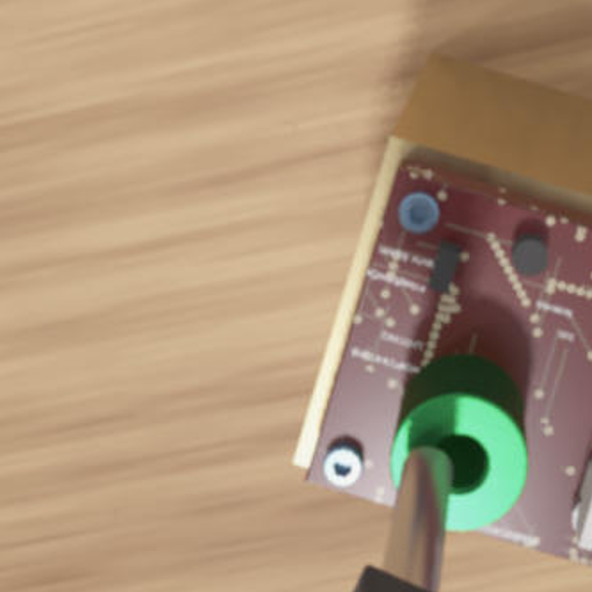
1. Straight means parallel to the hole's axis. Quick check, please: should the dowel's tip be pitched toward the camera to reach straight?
No

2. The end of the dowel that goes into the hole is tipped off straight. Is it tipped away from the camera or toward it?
toward

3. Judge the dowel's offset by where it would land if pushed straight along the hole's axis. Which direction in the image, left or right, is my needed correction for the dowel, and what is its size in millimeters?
Right, 5 mm

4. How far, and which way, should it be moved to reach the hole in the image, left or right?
5 mm right
